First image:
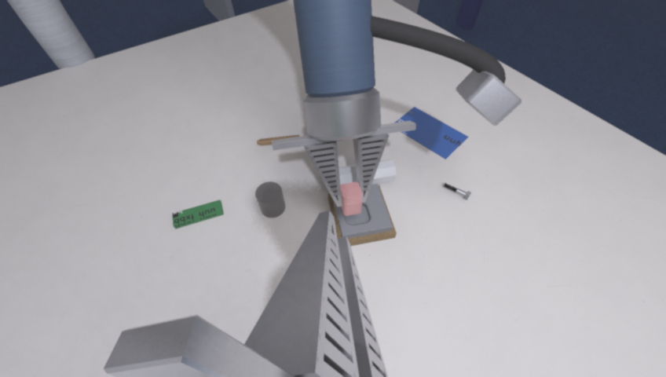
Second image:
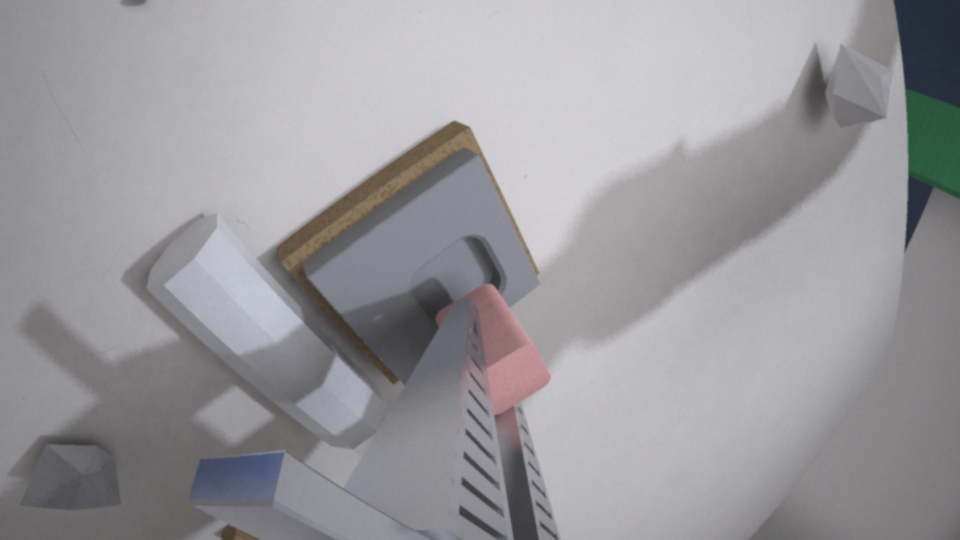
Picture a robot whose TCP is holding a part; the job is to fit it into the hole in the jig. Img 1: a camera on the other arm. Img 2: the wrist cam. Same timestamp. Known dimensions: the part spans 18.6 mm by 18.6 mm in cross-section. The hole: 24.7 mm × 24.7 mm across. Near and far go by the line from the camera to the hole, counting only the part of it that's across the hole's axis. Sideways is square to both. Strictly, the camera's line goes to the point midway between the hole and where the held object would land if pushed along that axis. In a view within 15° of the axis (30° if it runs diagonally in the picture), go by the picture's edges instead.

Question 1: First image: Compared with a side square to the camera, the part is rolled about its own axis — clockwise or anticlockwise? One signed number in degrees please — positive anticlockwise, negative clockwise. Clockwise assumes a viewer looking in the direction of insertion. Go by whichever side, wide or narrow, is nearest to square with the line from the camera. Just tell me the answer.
+13

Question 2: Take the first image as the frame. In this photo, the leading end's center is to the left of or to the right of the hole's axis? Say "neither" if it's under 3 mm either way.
Left

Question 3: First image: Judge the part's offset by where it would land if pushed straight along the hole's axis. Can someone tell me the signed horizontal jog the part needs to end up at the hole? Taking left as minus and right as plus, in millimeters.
+6.3 mm

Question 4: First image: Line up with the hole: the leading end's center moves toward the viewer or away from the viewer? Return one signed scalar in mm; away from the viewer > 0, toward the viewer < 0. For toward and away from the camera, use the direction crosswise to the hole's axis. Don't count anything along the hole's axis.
-0.4

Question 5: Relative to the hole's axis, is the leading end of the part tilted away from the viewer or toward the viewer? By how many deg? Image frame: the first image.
8° toward

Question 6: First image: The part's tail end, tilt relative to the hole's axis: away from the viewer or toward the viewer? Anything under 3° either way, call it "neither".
Away
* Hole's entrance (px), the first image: (356, 212)
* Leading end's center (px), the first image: (350, 207)
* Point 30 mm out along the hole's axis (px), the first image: (358, 196)
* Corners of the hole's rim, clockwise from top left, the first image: (342, 204), (365, 200), (371, 221), (347, 225)
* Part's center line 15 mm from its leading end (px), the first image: (350, 197)
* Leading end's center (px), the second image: (474, 318)
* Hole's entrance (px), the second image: (459, 286)
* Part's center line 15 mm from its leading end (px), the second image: (494, 353)
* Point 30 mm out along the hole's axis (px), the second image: (514, 344)
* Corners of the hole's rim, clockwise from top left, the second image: (404, 284), (477, 230), (508, 288), (444, 338)
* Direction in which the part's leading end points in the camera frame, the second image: [-0.35, -0.53, 0.77]
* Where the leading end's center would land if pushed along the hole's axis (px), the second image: (461, 304)
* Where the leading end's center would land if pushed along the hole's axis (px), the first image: (350, 211)
